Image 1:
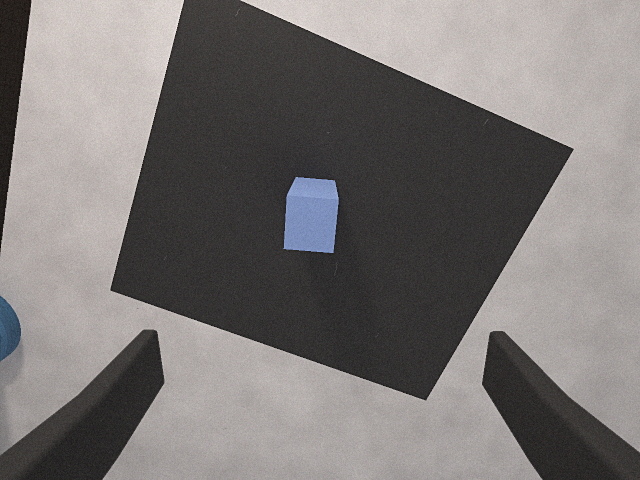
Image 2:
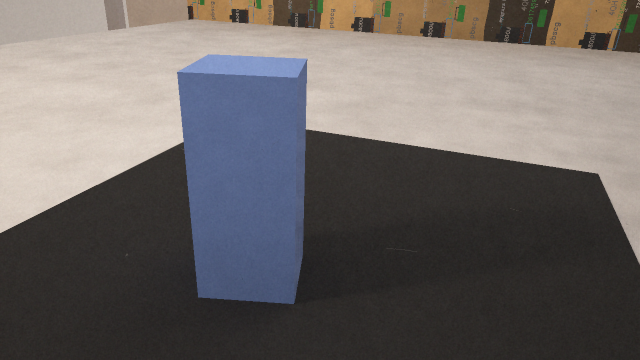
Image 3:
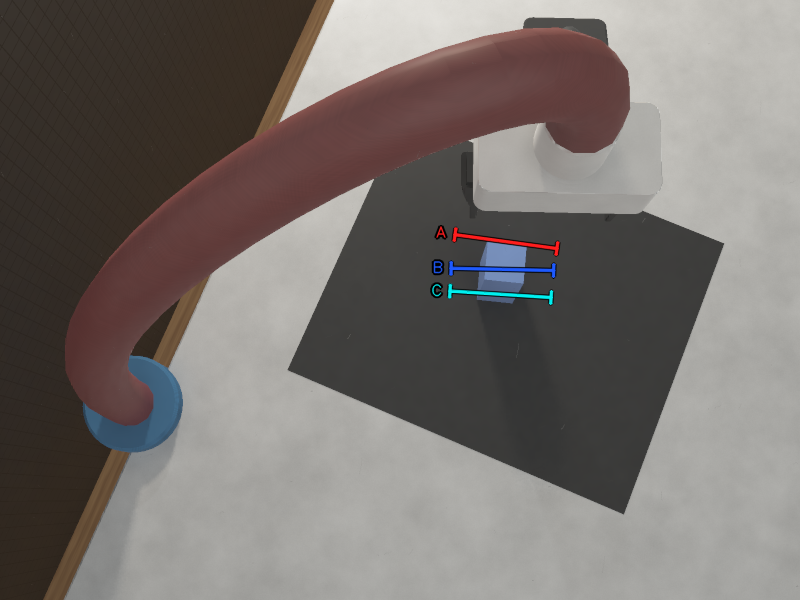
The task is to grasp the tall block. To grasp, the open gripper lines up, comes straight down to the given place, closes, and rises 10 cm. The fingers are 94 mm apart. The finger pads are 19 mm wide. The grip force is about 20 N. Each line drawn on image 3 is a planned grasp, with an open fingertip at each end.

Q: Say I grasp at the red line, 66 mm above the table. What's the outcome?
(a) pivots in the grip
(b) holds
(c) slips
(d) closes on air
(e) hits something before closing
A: b
